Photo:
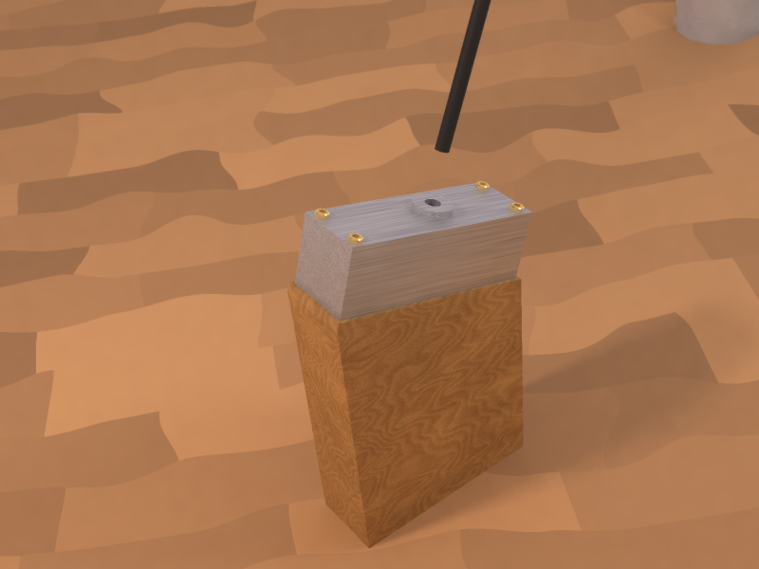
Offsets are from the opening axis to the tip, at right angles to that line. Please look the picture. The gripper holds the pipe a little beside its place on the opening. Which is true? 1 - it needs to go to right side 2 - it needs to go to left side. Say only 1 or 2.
1
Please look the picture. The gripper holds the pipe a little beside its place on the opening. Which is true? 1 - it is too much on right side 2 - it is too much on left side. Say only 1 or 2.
2
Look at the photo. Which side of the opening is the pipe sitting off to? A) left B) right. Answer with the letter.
A
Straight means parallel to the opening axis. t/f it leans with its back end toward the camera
false
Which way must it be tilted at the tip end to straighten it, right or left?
right
